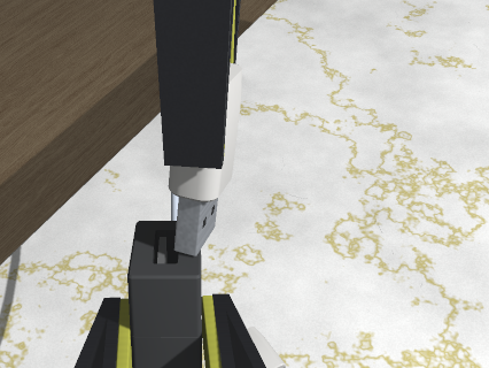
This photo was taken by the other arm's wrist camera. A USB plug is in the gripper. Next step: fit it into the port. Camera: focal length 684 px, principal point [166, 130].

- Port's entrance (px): [166, 246]
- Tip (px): [195, 239]
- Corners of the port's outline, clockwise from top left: [155, 230], [179, 230], [178, 263], [151, 263]
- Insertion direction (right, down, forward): [0.03, 0.93, 0.37]
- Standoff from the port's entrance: 0 mm
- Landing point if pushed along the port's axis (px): [195, 240]
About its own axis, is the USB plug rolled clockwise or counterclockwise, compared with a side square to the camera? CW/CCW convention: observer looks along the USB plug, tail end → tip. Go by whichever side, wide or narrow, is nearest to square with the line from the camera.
Clockwise
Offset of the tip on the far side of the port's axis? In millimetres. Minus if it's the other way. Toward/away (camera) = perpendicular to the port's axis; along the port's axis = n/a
2
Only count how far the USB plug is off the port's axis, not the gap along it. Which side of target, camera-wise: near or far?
Far.
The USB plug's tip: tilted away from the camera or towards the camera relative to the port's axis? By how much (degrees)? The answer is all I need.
Away, 1°
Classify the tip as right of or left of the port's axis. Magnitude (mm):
Right, 6 mm
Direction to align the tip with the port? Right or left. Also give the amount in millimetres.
Left, 6 mm
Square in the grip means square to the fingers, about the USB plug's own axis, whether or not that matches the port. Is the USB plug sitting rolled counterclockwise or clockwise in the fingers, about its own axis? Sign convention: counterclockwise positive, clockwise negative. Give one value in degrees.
-12
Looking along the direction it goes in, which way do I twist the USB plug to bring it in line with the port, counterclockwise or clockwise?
Twist it 19° counterclockwise.
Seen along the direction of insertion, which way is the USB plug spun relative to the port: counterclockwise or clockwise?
It's spun clockwise.
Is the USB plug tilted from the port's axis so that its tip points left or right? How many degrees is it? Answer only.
Left, 5°
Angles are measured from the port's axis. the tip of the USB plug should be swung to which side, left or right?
right
